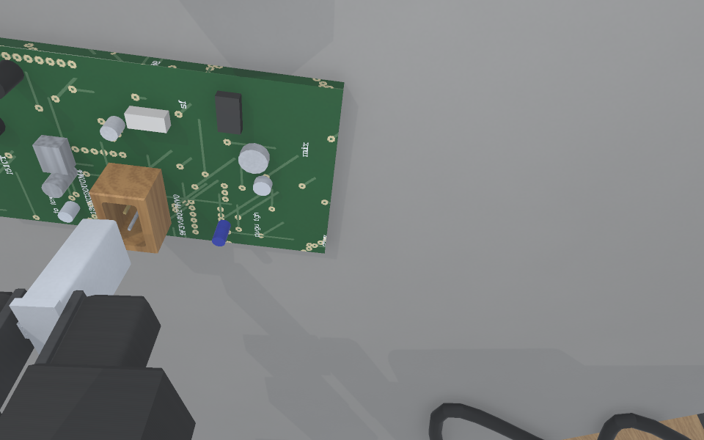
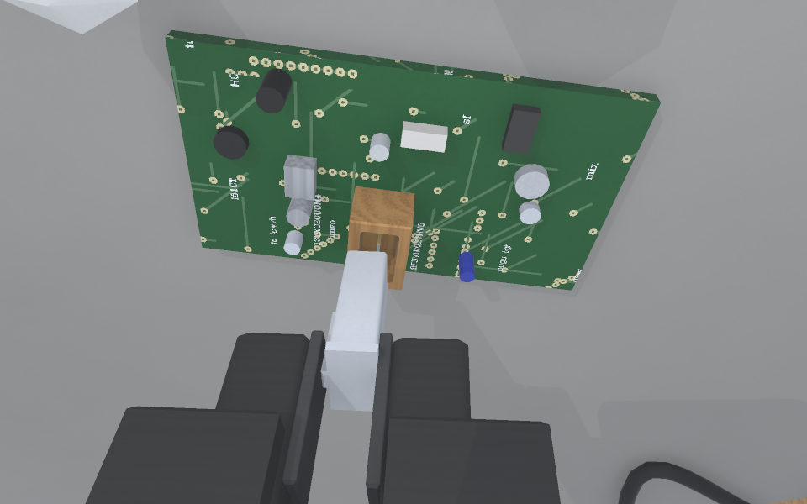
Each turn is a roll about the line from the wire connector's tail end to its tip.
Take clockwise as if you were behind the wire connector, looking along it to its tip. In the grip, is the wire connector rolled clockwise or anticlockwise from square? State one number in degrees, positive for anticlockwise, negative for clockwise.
-1

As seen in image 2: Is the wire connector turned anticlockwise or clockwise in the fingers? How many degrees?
clockwise, 1°

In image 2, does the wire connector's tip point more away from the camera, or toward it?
away
